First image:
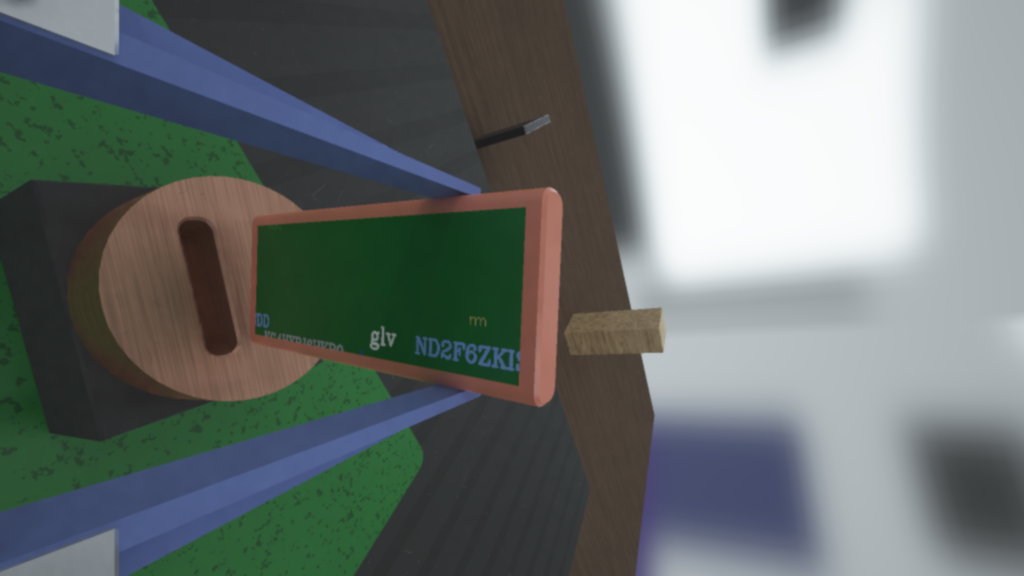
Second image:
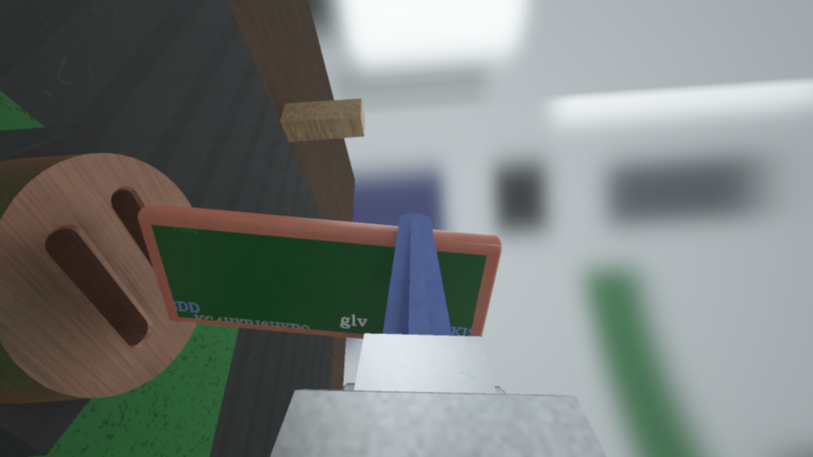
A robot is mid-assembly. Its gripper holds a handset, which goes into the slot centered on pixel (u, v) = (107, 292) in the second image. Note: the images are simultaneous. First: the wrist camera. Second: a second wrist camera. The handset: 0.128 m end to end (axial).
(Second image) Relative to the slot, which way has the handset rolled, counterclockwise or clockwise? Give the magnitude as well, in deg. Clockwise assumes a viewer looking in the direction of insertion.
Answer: 9 deg clockwise

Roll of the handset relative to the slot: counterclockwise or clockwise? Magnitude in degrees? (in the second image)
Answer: 9 deg clockwise

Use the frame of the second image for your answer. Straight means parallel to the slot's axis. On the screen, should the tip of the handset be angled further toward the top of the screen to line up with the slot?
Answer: No

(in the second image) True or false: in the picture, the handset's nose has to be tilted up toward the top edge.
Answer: False

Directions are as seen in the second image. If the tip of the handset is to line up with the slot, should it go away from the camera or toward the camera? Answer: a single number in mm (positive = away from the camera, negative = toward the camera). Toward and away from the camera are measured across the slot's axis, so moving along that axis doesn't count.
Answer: -9.8
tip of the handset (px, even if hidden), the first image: (263, 280)
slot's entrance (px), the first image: (211, 288)
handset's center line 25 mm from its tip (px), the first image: (299, 282)
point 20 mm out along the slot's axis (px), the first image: (241, 282)
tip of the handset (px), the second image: (162, 266)
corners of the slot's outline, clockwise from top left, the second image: (41, 242), (72, 222), (154, 327), (136, 350)
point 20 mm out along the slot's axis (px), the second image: (163, 288)
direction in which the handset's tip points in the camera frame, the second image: [-1.00, -0.09, 0.00]
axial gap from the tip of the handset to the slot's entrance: 12.1 mm
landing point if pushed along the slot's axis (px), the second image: (131, 268)
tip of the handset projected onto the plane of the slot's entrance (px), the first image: (245, 283)

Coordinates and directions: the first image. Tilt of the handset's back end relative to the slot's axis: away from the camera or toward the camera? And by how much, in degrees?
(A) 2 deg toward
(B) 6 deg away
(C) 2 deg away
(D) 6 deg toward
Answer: D
